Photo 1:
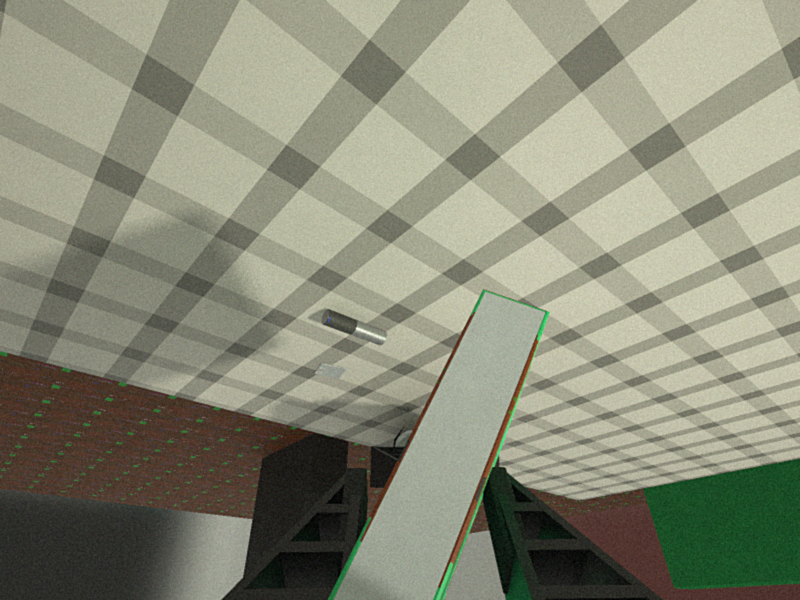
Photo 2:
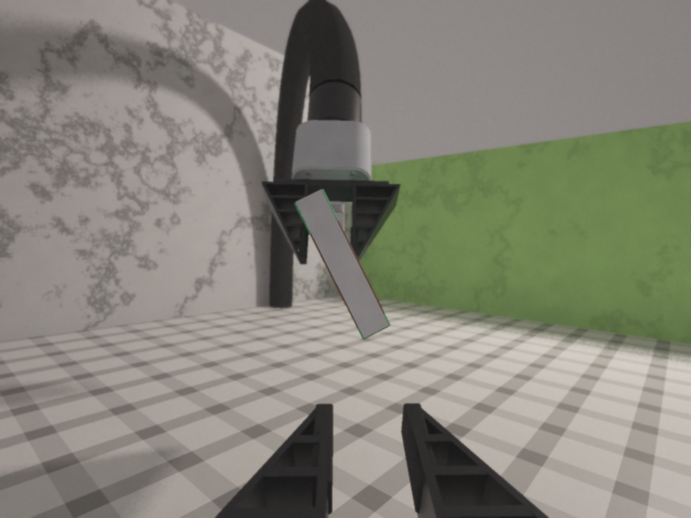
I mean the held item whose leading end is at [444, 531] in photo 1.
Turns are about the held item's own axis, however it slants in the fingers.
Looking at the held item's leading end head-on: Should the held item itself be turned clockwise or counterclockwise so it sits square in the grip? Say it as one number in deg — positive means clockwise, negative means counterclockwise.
+28
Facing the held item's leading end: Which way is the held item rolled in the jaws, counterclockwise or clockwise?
counterclockwise
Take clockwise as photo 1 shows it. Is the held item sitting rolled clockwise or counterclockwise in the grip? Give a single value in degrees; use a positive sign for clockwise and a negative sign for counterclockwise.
+28
